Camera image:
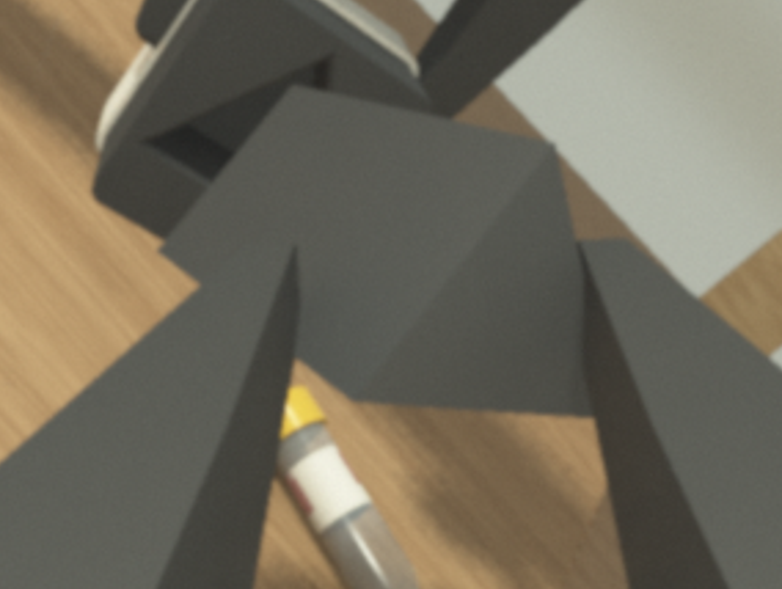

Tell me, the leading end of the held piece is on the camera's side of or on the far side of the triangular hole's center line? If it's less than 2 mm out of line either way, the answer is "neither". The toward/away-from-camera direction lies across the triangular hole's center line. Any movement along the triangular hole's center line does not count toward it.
neither

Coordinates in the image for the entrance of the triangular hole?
(263, 151)

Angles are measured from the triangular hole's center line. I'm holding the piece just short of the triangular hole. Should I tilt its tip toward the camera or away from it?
Toward the camera.

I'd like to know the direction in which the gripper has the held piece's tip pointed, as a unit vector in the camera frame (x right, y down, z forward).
[-0.45, -0.23, 0.86]

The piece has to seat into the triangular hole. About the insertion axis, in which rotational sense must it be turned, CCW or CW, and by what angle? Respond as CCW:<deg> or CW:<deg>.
CW:20

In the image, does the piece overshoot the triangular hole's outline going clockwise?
No.

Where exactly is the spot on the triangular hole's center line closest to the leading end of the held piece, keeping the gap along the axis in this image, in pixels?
(269, 204)

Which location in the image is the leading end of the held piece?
(269, 205)

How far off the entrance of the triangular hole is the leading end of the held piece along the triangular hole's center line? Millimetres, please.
28.6 mm

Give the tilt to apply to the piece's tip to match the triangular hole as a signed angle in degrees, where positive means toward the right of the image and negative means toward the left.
+19°

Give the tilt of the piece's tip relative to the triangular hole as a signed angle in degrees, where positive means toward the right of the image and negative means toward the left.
-19°

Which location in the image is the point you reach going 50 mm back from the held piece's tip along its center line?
(388, 263)

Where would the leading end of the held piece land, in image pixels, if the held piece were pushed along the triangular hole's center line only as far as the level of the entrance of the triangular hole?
(263, 153)
